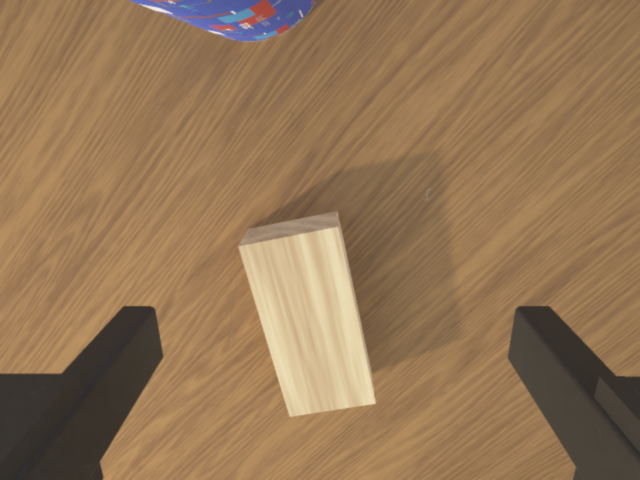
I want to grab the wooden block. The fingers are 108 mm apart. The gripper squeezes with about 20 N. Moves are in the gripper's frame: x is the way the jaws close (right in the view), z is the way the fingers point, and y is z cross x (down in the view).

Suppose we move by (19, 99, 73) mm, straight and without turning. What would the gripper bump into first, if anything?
Nothing

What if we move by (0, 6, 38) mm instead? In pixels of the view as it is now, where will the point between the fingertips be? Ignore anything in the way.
(333, 293)

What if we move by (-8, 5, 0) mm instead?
(306, 346)
